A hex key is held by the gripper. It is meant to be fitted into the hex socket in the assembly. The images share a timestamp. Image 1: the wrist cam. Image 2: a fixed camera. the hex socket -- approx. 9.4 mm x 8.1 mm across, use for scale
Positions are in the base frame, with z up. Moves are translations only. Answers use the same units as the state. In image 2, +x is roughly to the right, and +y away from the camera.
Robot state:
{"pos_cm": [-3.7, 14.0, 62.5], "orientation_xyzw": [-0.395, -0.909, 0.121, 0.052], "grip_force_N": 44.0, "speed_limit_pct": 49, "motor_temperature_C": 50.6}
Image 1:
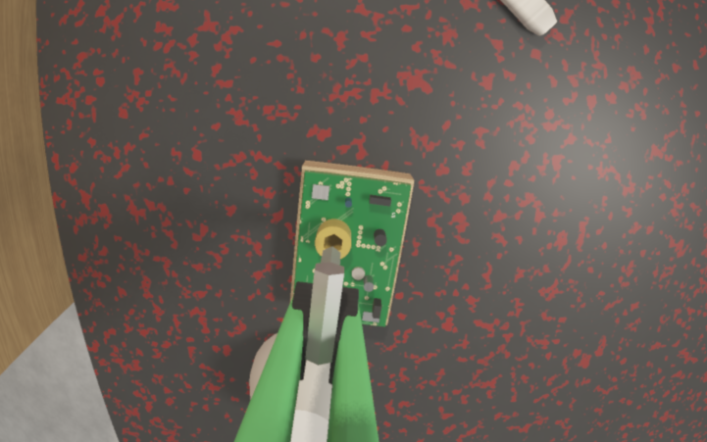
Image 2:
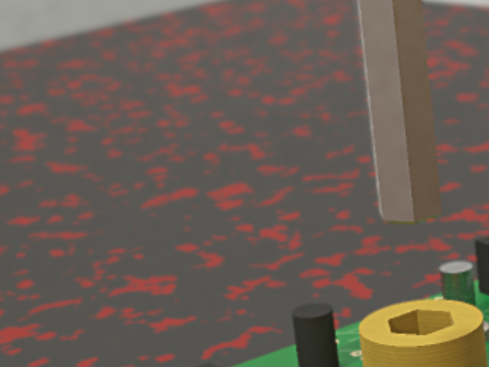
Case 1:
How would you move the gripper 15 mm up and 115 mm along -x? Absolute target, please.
[-15.2, 14.0, 64.0]
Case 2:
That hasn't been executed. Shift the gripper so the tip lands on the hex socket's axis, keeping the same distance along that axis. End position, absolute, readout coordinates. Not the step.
[-3.7, 14.0, 62.5]
